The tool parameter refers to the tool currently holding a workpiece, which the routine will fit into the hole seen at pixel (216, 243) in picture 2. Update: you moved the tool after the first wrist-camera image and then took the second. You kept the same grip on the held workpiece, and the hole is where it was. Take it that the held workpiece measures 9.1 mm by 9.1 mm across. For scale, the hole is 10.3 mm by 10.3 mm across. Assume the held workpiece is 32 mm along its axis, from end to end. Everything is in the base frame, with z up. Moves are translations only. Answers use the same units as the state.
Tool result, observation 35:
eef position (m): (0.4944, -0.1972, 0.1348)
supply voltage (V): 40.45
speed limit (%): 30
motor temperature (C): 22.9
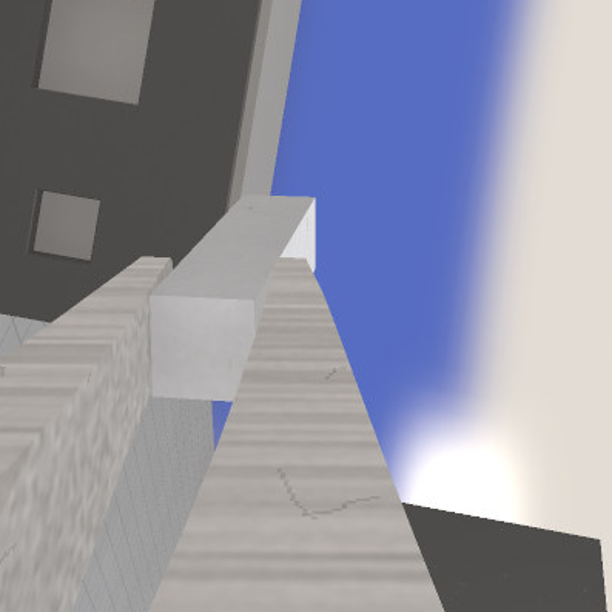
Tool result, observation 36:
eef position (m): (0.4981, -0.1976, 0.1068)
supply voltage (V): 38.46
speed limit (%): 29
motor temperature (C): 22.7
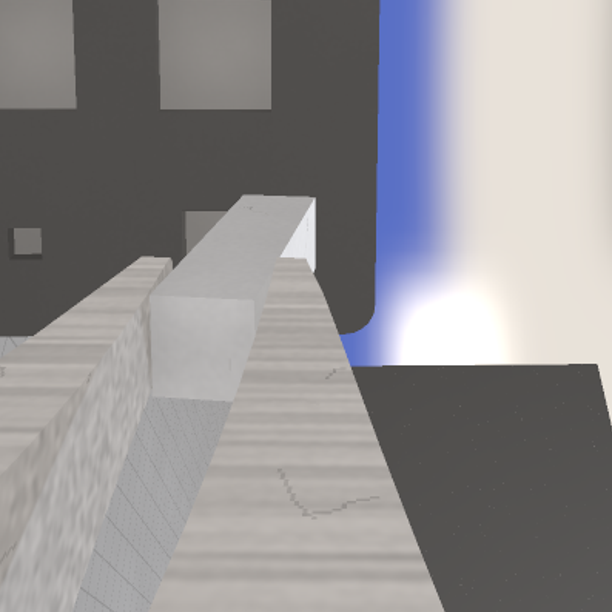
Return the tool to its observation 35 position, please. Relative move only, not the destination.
(-0.0037, 0.0004, 0.0280)
